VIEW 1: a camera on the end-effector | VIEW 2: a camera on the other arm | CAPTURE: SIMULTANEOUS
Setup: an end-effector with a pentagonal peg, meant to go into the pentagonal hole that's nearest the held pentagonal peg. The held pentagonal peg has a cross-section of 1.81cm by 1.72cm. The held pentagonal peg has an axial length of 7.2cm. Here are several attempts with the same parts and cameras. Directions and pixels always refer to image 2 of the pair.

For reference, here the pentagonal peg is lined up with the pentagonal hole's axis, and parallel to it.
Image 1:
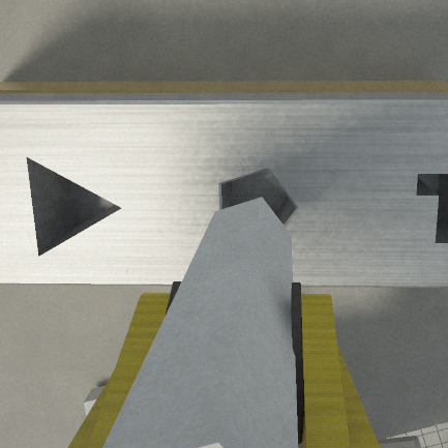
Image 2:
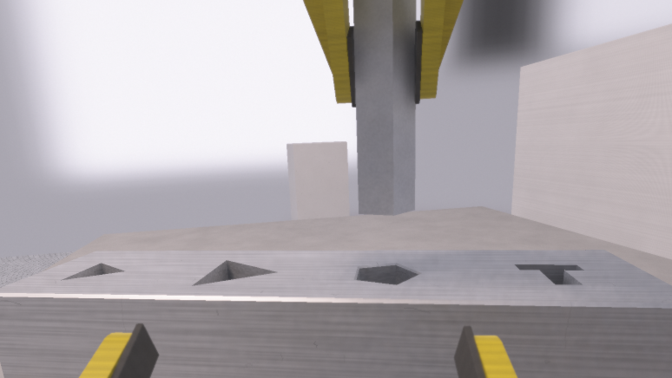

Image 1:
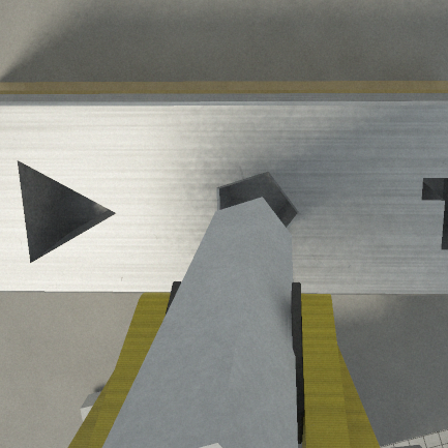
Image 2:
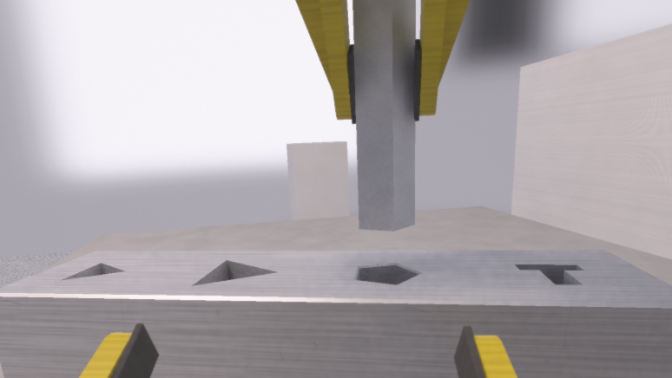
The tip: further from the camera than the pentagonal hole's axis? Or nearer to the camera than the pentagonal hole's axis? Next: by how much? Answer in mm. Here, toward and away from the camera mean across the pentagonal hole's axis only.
0.0 mm
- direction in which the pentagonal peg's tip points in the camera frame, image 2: [0.04, 0.97, 0.24]

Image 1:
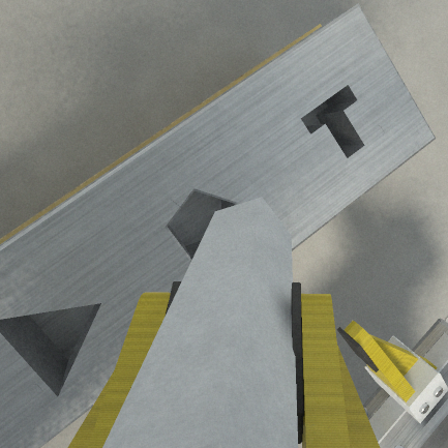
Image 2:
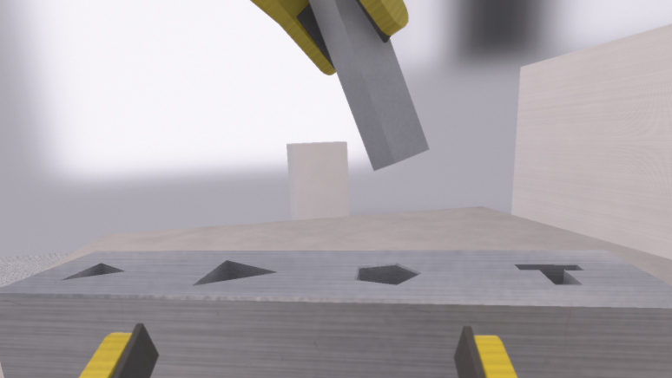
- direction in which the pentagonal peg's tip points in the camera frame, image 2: [0.37, 0.92, 0.14]

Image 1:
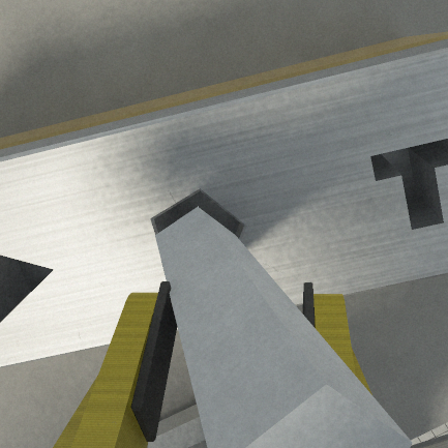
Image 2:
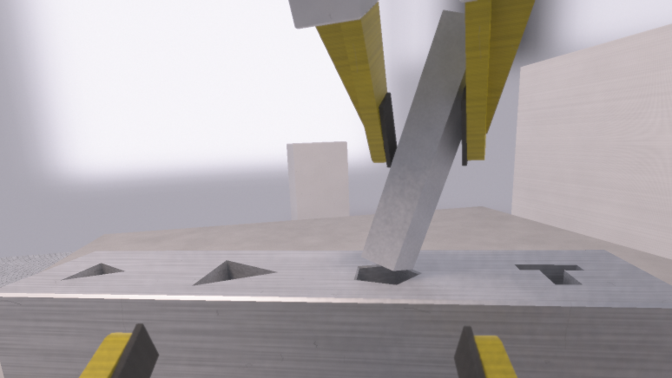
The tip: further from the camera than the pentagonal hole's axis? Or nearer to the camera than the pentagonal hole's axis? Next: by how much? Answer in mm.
nearer, 0.8 mm
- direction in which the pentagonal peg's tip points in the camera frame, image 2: [-0.28, 0.92, 0.26]
